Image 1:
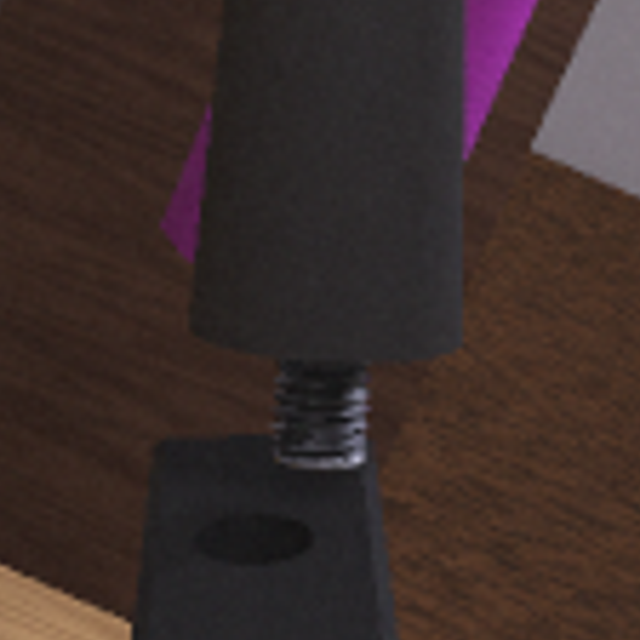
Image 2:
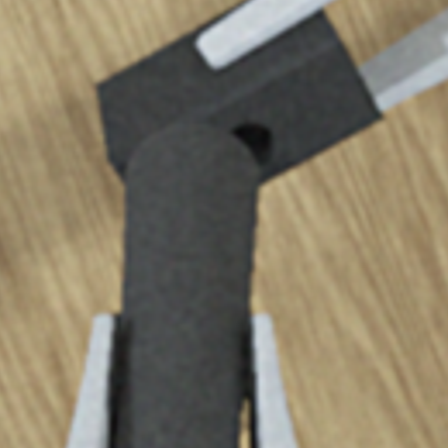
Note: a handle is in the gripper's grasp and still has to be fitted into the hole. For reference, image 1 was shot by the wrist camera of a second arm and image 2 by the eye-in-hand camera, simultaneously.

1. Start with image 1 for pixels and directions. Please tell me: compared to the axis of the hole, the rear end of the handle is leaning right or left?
right

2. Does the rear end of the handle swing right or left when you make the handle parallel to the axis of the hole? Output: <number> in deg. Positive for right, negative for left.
-4.1

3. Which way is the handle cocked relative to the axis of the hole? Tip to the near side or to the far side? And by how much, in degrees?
near side, 7.7°

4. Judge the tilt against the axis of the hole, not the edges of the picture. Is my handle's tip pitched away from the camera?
No.

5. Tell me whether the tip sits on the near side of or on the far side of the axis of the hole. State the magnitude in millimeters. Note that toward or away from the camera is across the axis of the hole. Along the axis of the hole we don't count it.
far side, 8.8 mm
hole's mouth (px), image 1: (254, 538)
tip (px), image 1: (317, 459)
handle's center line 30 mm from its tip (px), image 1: (339, 97)
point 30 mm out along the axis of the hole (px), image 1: (247, 173)
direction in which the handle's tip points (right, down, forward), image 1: [-0.06, 0.99, 0.12]
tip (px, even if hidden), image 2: (194, 155)
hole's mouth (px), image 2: (249, 146)
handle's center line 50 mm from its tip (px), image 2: (185, 318)
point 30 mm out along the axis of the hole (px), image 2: (280, 232)
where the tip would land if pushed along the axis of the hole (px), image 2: (192, 147)
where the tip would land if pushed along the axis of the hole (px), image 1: (318, 492)

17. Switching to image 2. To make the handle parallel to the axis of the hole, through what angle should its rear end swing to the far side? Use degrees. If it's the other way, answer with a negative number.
2.5

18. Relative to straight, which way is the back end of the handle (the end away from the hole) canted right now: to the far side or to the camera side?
Camera side
